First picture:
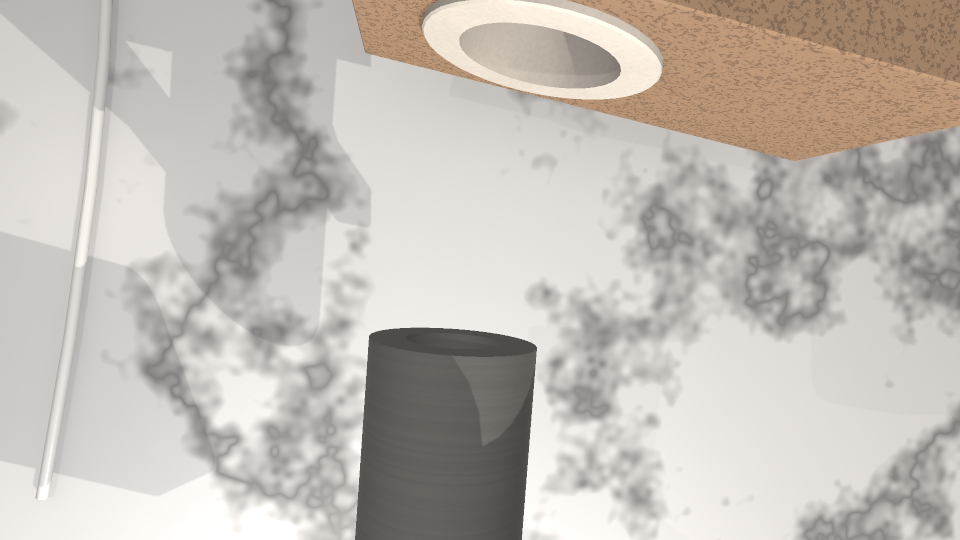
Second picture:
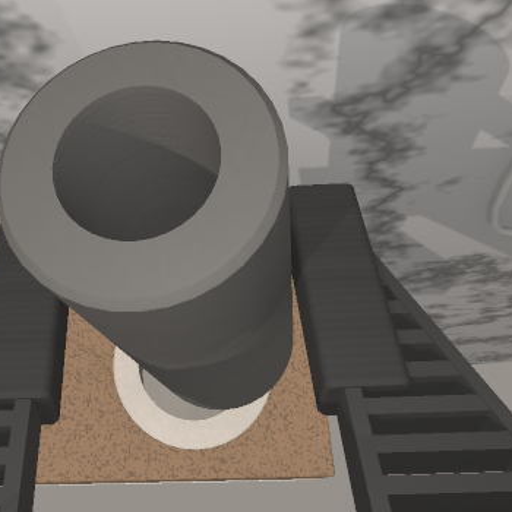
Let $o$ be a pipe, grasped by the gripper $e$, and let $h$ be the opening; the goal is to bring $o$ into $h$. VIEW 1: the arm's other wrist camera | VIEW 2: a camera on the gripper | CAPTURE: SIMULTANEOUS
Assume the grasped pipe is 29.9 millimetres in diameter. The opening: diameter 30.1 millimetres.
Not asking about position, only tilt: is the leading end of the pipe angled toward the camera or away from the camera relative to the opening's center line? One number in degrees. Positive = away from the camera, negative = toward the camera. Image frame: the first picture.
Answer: -1
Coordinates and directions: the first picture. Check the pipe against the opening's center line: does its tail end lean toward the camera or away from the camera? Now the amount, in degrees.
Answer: Away, 1 degree
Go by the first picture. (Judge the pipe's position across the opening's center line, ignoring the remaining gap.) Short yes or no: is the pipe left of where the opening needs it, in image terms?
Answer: Yes
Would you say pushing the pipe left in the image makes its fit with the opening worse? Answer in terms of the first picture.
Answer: Yes
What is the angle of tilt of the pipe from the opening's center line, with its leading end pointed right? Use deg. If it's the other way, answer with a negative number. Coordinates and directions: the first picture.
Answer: -8
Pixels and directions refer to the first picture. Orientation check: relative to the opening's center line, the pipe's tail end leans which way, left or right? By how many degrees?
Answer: Right, 8 degrees
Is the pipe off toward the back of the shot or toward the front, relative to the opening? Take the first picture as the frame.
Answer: Toward the front
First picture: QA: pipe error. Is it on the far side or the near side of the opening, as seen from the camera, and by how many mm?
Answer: Near side, 4.1 mm
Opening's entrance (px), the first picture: (538, 59)
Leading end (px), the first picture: (453, 340)
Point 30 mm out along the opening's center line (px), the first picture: (504, 219)
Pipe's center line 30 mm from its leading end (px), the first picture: (441, 505)
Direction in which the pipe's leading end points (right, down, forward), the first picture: [0.08, -1.00, -0.04]
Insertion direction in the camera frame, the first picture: [0.21, -0.98, -0.02]
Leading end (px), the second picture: (218, 331)
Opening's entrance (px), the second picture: (192, 361)
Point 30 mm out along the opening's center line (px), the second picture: (192, 338)
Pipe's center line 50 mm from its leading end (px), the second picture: (180, 253)
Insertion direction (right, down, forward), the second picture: [0.06, 0.46, 0.88]
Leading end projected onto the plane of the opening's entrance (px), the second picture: (211, 374)
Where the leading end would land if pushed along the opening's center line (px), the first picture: (516, 46)
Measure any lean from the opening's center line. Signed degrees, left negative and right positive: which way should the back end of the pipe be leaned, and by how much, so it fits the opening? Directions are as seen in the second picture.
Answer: +8°
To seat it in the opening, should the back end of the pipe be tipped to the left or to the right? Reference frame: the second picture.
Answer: right
